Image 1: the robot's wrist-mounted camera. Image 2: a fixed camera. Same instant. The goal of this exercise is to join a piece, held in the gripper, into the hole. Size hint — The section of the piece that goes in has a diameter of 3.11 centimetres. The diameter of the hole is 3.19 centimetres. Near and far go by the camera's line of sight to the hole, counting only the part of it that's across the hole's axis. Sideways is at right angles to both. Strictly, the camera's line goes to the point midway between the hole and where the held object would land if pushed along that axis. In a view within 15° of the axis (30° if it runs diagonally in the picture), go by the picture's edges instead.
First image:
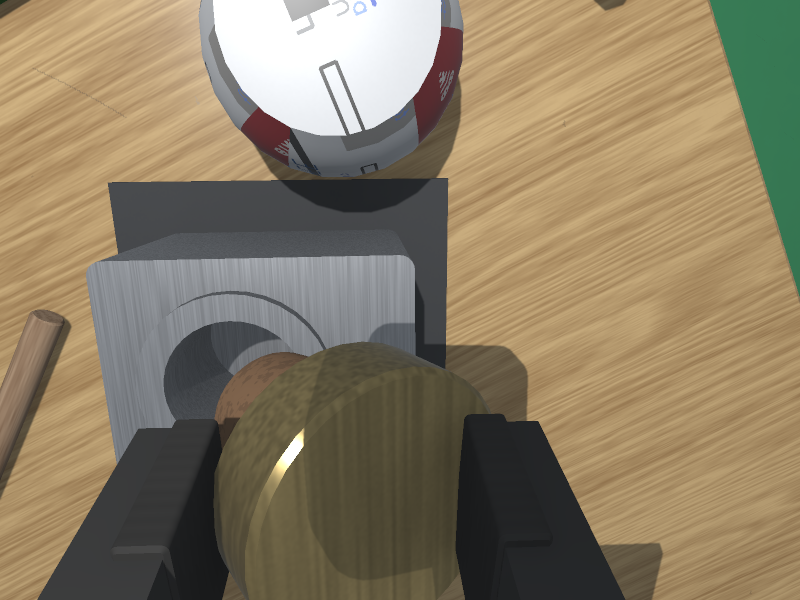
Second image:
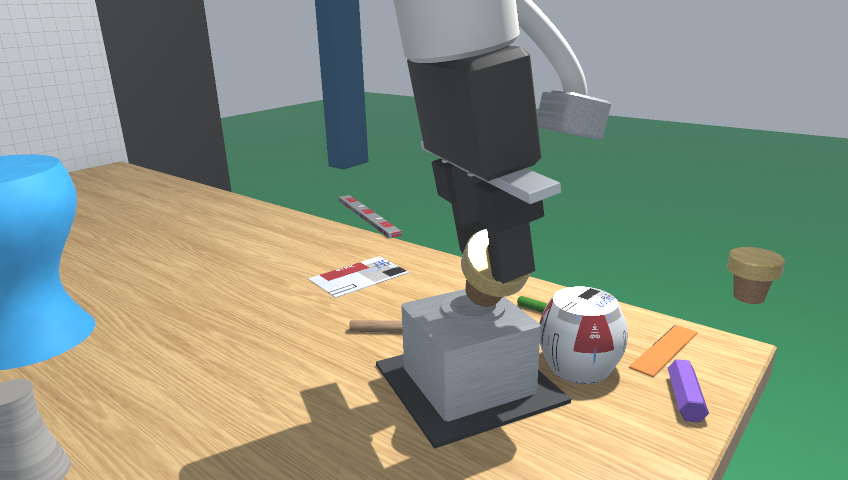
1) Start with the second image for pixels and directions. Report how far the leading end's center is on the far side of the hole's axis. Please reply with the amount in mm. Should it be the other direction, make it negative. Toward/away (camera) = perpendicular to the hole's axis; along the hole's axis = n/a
-9.4

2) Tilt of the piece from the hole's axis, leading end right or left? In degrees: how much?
14.3 degrees left

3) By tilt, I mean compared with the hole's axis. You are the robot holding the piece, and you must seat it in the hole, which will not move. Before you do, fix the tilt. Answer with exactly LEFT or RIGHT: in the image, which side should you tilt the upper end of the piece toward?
LEFT

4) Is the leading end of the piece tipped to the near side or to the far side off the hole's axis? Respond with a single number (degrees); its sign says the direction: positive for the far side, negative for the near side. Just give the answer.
29.2

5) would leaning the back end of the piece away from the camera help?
yes

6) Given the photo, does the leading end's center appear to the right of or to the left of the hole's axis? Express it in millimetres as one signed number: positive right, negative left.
6.8
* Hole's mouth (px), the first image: (235, 388)
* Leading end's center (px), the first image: (276, 411)
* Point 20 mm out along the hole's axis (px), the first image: (212, 429)
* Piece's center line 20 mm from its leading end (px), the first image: (324, 453)
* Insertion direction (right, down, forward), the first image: [-0.06, -0.26, 0.96]
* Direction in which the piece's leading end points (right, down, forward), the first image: [-0.59, -0.22, 0.78]
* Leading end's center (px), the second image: (483, 291)
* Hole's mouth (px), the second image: (473, 305)
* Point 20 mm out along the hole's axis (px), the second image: (473, 278)
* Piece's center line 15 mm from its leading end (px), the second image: (489, 278)
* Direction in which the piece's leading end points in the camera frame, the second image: [-0.19, 0.61, 0.77]
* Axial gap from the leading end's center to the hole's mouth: 15.6 mm
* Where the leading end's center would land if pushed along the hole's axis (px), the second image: (482, 311)
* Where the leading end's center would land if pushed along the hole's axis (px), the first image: (286, 381)

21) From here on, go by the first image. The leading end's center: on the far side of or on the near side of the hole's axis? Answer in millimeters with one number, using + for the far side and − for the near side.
-6.3

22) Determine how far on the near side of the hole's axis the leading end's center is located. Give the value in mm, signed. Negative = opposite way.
6.3
